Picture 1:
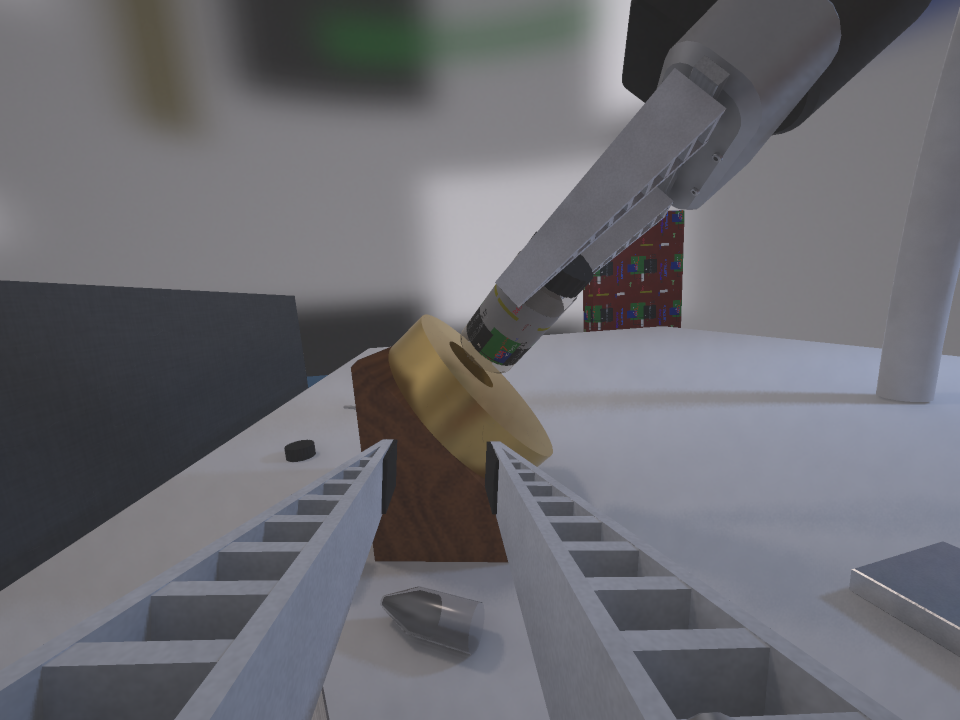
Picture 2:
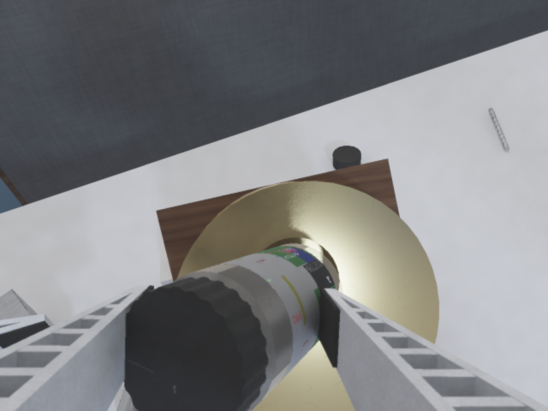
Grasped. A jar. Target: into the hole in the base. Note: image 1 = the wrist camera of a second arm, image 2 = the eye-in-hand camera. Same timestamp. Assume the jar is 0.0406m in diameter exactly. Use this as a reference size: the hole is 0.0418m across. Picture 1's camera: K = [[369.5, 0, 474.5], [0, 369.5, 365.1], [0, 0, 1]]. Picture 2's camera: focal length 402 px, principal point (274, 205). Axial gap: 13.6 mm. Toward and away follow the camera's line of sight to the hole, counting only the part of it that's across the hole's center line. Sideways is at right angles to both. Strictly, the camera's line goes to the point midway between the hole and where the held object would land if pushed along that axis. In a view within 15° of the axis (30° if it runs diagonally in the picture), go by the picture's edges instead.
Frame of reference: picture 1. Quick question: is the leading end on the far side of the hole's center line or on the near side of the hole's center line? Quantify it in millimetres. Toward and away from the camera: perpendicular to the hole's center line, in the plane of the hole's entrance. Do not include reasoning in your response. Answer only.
0.6 mm to the near side

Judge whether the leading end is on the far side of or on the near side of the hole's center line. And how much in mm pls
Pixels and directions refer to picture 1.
0.6 mm to the near side
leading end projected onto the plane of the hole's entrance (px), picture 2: (293, 282)
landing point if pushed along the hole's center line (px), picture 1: (471, 364)
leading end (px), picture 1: (486, 350)

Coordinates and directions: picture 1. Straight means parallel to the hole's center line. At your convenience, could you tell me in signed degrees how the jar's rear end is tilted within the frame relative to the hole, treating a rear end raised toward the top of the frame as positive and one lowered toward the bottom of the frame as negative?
+5°
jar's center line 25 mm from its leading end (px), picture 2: (272, 305)
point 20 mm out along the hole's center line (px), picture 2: (301, 294)
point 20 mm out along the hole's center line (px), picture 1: (493, 343)
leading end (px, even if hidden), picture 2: (297, 290)
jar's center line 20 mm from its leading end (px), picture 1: (502, 330)

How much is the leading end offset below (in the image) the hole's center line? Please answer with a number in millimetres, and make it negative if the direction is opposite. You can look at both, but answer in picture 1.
-0.1

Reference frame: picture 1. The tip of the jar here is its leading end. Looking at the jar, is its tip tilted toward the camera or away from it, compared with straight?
away

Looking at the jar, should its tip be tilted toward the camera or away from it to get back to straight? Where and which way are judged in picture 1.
toward
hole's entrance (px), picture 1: (471, 364)
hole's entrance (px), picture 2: (295, 282)
